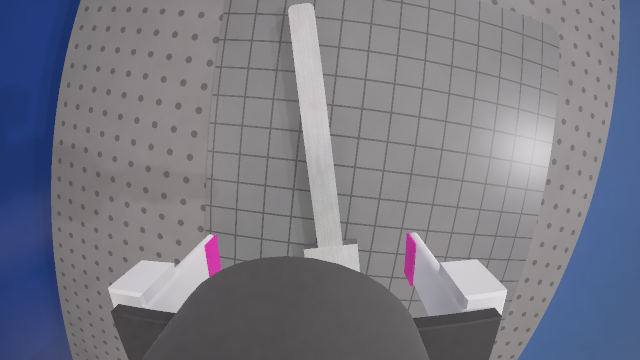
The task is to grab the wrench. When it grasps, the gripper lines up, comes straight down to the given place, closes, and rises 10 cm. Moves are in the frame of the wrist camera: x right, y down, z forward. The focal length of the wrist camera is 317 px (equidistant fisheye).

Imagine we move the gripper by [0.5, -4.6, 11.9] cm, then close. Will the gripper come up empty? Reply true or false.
false
